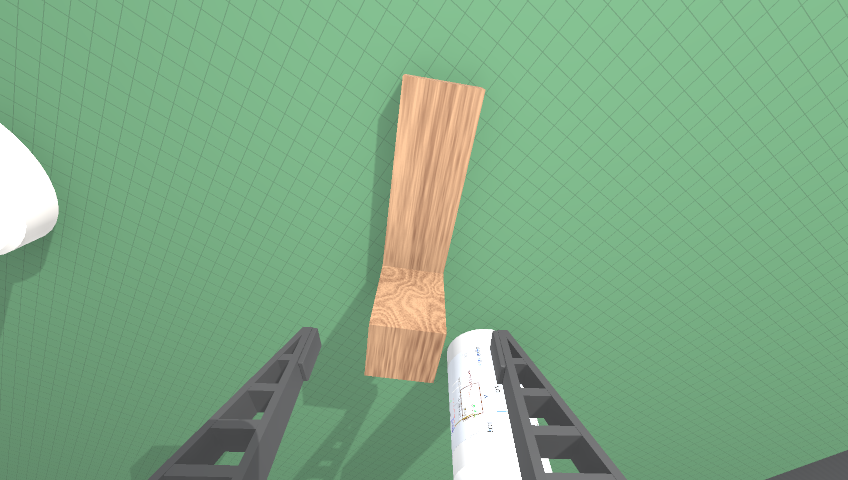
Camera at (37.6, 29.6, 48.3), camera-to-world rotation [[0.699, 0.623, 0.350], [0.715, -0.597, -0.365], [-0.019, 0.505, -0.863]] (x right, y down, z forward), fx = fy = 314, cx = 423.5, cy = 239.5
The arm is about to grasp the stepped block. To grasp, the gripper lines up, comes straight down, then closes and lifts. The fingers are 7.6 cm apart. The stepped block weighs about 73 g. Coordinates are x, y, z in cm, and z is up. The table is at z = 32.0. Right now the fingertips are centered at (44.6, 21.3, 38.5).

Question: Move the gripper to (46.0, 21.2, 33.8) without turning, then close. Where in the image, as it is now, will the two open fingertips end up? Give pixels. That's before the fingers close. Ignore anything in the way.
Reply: (362, 287) and (491, 289)

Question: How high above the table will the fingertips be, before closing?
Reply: 1.8 cm

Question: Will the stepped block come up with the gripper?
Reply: Yes
